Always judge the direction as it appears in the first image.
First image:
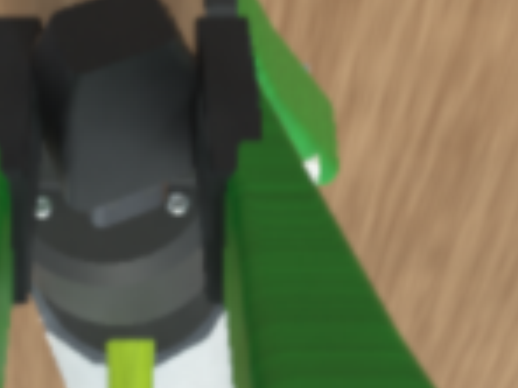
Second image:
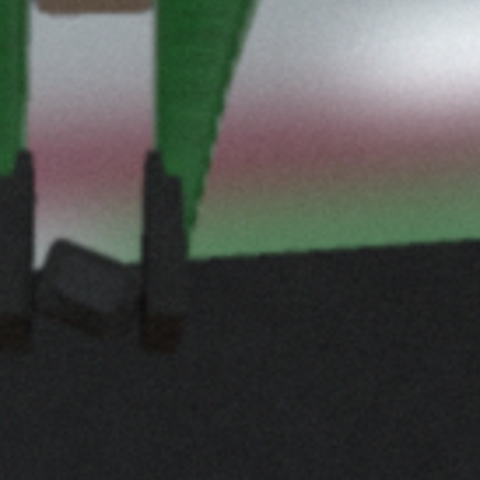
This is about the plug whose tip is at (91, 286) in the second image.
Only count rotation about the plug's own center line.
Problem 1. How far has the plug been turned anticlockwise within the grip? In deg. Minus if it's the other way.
21.4
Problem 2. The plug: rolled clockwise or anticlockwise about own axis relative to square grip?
anticlockwise
